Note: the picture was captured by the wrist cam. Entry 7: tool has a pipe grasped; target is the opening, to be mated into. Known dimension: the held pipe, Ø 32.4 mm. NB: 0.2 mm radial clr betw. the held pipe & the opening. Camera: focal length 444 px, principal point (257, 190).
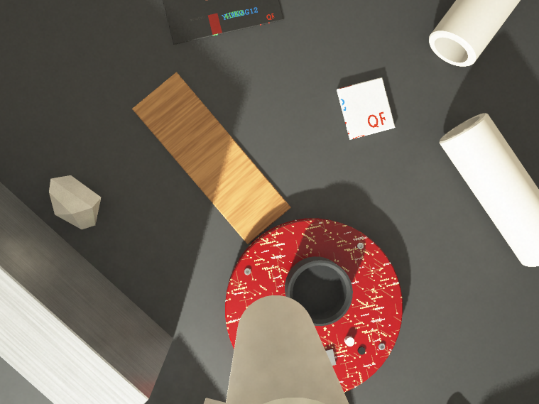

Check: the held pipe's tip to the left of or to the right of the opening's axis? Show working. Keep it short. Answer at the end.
Leading end at (275, 334), opening at (320, 293)
Gap along the axis ≈ 79.1 mm
Pushed straight in, it lands at (263, 290)
Its miss has a component of 57.0 px left
Scale that way ≈ 1.66 px/mm
Offset = 57.0 / 1.66 = 34.3 mm
Answer: left
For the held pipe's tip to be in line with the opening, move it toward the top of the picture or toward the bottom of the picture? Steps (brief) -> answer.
Leading end at (275, 334), opening at (320, 293)
Gap along the axis ≈ 79.1 mm
Pushed straight in, it lands at (263, 290)
Its miss has a component of 3.1 px toward the top of the picture
Scale that way ≈ 1.67 px/mm
Offset = 3.1 / 1.67 = 1.9 mm
Answer: down
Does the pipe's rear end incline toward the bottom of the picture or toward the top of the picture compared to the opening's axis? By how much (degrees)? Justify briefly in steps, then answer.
Leading end at (275, 334)
50 mm back along its center line: (282, 383)
If it were straight, that would be at (291, 387)
The difference has a component of 3.4 px toward the top of the picture
At about 3.26 px/mm, that's 3.4 / 3.26 = 1.0 mm
Its rear end leans asin(1.0 / 50) = 1° that way, so its leading end points toward the bottom of the picture
Answer: up, 1 degree
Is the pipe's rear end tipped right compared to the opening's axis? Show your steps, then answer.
Leading end at (275, 334)
50 mm back along its center line: (282, 383)
If it were straight, that would be at (291, 387)
The difference has a component of 8.7 px left
At about 3.25 px/mm, that's 8.7 / 3.25 = 2.7 mm
Its rear end leans asin(2.7 / 50) = 3° that way, so its leading end points right
Answer: no
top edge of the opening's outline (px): (320, 265)
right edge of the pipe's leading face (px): (314, 333)
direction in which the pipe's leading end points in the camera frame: [0.00, 0.02, 1.00]
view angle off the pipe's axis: 17 degrees
